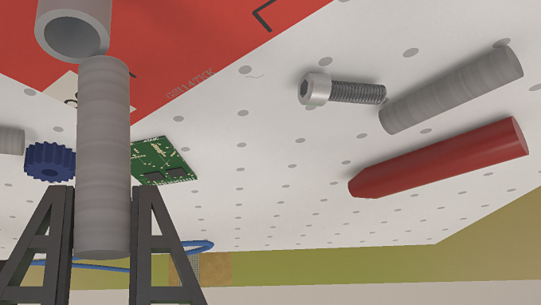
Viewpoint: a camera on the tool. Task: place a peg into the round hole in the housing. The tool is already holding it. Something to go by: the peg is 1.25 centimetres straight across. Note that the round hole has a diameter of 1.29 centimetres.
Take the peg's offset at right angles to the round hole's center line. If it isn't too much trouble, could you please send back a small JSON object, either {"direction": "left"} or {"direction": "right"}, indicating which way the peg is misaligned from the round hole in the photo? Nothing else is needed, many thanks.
{"direction": "right"}
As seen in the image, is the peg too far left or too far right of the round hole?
Too far right
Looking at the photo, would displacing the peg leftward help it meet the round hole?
Yes
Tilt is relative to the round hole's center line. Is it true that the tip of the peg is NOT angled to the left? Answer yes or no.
no
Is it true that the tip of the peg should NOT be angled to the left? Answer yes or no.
yes
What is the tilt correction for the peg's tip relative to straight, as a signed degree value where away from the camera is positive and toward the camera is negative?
+3°
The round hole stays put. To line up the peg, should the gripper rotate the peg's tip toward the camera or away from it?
Rotate the tip 3° away from the camera.
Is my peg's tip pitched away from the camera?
No.
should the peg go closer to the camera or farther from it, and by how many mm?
closer to the camera, 6 mm
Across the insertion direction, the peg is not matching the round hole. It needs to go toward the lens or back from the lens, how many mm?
Toward the lens, 6 mm.
